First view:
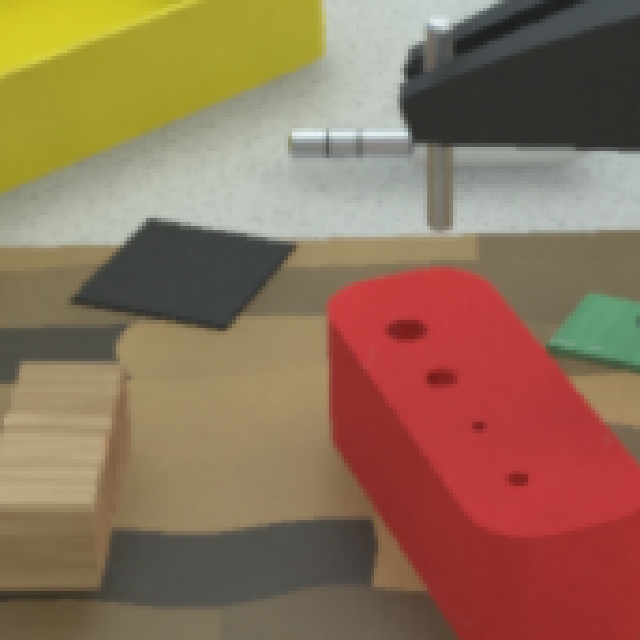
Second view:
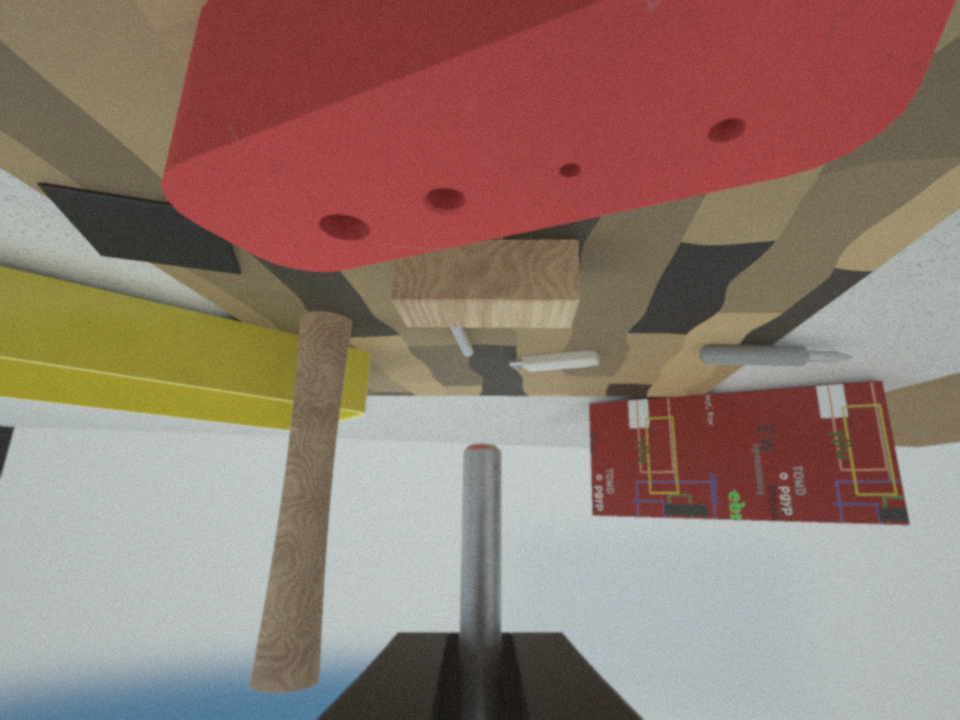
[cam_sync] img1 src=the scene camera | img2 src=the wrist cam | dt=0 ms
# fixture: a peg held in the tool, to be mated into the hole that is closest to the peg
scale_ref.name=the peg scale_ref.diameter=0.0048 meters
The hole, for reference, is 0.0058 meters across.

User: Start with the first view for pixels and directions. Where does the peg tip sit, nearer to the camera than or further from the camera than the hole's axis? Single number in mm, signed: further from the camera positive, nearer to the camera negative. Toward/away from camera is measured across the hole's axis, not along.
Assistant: -6.2

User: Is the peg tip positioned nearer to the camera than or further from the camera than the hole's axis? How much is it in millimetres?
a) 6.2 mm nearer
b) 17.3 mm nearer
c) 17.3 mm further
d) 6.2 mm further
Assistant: a

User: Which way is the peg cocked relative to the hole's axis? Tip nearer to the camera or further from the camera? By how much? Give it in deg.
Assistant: further, 1 deg

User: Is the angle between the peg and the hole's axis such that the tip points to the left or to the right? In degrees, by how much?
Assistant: 0 deg

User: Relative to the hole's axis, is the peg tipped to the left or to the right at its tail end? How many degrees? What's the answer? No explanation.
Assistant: 0 deg
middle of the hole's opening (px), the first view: (441, 376)
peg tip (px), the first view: (440, 227)
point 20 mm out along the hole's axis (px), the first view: (440, 283)
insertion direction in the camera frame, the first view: [-0.01, 0.90, 0.44]
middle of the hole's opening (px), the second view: (446, 202)
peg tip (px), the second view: (482, 445)
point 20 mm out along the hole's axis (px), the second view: (439, 332)
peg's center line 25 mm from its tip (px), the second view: (480, 669)
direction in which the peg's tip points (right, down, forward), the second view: [0.01, -0.96, 0.28]
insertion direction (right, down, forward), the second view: [0.03, -0.96, 0.28]
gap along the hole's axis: 34.9 mm
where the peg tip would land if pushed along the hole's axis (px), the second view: (488, 201)
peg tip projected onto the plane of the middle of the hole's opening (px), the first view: (441, 394)

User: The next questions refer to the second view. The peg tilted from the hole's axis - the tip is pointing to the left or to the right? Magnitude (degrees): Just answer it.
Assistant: left, 1 deg

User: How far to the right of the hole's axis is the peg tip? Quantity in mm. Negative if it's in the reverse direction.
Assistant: 6.1

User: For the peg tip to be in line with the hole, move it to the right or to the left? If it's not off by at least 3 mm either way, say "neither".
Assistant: left
